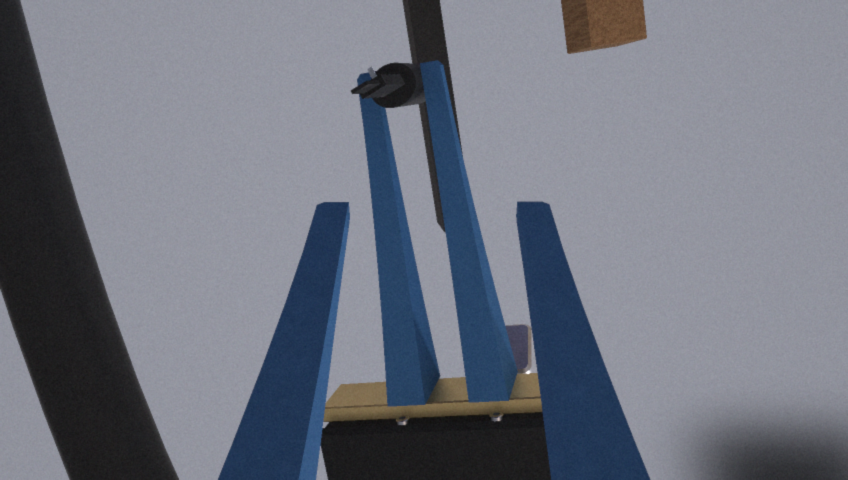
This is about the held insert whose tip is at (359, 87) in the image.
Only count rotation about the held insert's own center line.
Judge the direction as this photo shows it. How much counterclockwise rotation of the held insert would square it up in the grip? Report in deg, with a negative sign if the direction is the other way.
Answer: -20

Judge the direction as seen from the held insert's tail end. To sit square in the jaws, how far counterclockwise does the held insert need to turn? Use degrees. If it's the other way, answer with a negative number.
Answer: +20

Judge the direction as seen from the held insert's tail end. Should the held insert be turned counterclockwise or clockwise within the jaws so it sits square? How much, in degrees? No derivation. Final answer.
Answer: Counterclockwise, 20 degrees

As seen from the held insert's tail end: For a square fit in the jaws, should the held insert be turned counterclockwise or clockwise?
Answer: Counterclockwise
